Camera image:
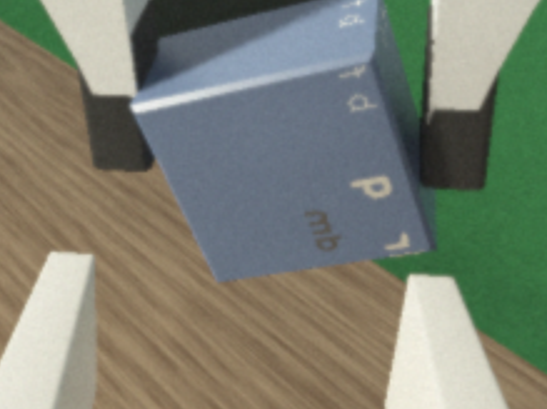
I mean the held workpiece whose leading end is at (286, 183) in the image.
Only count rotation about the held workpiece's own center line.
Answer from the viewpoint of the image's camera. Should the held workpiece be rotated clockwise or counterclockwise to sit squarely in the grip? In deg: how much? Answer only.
clockwise, 17°
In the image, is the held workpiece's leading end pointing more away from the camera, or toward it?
toward
